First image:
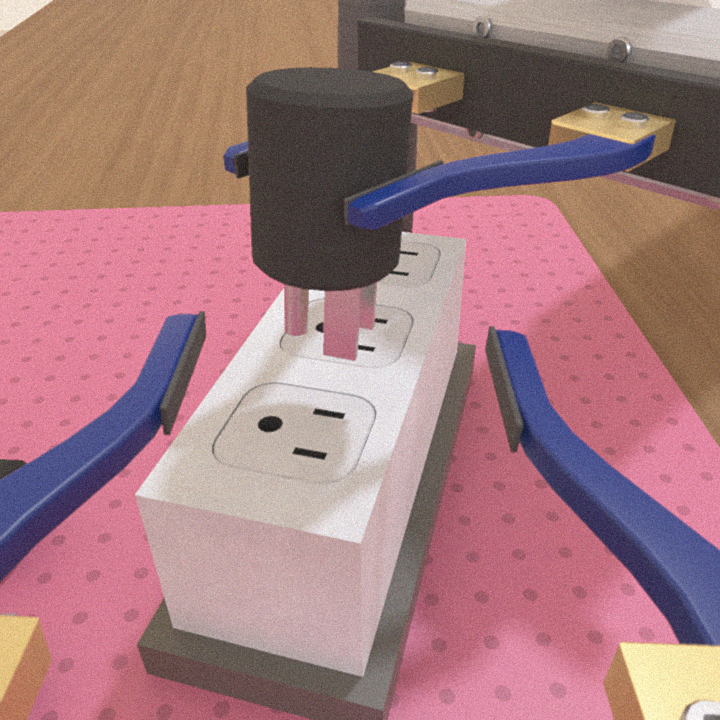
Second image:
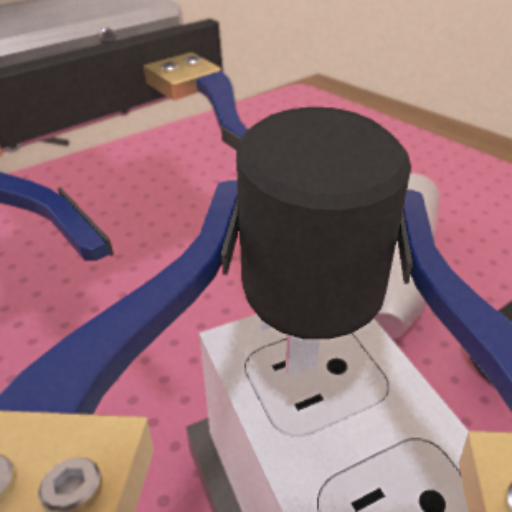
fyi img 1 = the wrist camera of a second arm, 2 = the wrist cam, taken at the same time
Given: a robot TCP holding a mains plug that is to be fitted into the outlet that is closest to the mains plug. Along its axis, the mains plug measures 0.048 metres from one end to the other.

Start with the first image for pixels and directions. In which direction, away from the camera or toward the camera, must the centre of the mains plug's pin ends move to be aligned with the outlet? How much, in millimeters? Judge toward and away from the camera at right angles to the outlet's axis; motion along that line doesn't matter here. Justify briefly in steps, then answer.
The first image: bottom at (324, 337), outlet at (296, 428)
The second image: bottom at (309, 337), outlet at (316, 374)
Let g be the gap along the axis, d the offset away from the first image's camera, and s the offset to the right in the first image
s ≈ 6.9 mm
In the first image it looks 17.3 mm out along the axis: 0.75 g + 0.66 d - 0.02 s = 17.3
In the second image it looks 7.4 mm out along the axis: 0.64 g - 0.48 d - 0.6 s = 7.4
Solving: g = 20.4 mm, d = 3.2 mm
Final answer: 3.2 mm toward
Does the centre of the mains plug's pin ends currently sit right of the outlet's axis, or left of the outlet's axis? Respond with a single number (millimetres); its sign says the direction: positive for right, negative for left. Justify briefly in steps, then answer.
Bottom at (324, 337), outlet at (296, 428)
Gap along the axis ≈ 20.3 mm
Pushed straight in, it lands at (328, 416)
Its miss has a component of 32.9 px right
Scale that way ≈ 4.74 px/mm
Offset = 32.9 / 4.74 = 6.9 mm
Final answer: 6.9
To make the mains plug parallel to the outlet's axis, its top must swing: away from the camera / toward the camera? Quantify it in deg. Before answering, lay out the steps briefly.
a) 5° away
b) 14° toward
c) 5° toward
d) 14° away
If it were straight, the mains plug would be seen about 56° from end-on
It's seen about 61° from end-on
Its top leans 61 - 56 = 5° away from the camera, so its bottom points toward the camera
Final answer: c
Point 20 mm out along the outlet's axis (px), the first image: (289, 350)
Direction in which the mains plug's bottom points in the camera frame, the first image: [-0.05, 0.86, 0.51]
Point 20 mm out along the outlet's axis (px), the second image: (319, 314)
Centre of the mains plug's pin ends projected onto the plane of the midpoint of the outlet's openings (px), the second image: (307, 399)
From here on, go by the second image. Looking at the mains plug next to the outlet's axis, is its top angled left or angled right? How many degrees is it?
1° right
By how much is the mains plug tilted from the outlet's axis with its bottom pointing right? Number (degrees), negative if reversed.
-1
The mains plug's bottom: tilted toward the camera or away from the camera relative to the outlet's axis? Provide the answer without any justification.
Away
